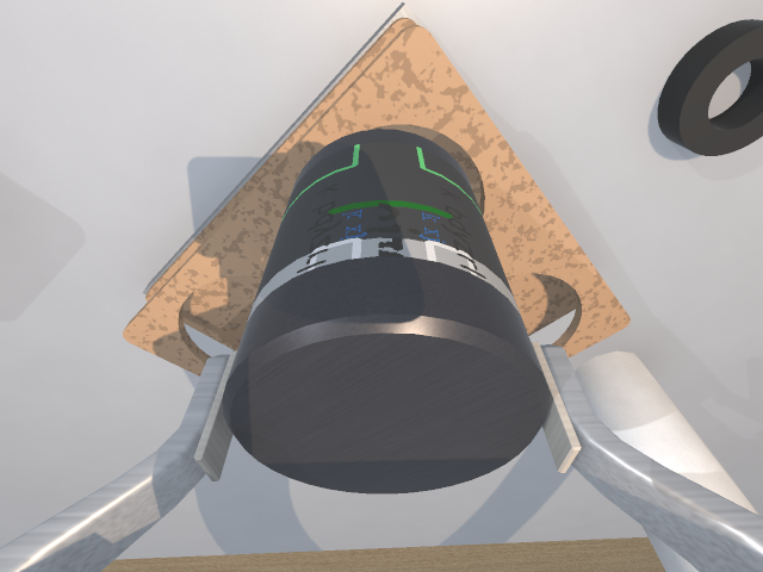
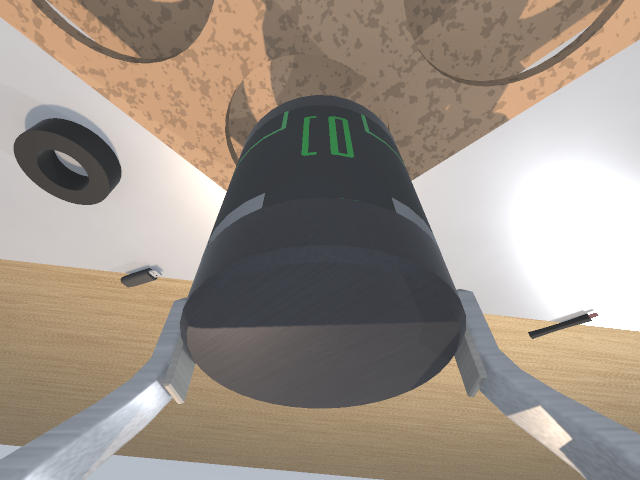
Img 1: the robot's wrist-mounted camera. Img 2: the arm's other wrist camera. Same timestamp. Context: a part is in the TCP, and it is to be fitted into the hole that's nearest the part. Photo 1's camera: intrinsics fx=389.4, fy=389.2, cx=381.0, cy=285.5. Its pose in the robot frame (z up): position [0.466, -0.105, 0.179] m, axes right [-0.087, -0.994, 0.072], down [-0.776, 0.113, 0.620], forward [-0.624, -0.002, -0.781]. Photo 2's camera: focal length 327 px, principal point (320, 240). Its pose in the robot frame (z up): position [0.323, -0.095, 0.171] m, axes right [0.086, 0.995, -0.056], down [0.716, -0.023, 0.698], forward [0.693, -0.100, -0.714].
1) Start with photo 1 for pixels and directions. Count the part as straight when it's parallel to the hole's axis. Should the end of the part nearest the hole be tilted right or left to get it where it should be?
left
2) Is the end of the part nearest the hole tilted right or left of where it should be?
right
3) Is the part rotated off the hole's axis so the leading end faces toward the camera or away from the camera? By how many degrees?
toward, 2°
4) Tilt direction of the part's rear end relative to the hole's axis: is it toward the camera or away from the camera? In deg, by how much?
away, 2°
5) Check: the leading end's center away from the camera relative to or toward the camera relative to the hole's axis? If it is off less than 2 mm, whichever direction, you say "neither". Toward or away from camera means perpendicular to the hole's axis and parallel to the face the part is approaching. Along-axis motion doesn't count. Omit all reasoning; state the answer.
toward
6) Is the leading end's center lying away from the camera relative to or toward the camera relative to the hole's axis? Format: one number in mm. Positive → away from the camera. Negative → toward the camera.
-7
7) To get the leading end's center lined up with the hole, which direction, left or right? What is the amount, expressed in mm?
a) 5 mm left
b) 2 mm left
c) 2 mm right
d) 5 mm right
d
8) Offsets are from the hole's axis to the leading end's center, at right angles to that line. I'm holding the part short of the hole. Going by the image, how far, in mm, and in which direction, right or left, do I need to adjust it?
5 mm, right
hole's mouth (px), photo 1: (396, 216)
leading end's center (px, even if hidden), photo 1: (382, 218)
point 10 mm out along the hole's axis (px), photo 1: (399, 229)
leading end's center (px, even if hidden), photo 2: (320, 174)
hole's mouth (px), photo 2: (306, 144)
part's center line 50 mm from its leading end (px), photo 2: (321, 258)
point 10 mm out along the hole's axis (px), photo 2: (304, 156)
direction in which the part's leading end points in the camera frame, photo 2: [-0.01, -0.66, 0.75]
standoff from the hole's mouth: 13 mm
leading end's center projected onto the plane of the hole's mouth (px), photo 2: (321, 158)
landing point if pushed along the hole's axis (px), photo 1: (379, 202)
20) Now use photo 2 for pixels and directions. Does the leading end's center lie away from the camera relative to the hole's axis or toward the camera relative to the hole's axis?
away
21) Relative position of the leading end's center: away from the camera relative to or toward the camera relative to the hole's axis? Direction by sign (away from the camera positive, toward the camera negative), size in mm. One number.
6
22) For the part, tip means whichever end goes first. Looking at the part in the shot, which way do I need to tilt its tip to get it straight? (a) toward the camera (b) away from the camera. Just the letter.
a
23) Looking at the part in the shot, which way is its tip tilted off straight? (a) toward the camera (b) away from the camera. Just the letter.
b
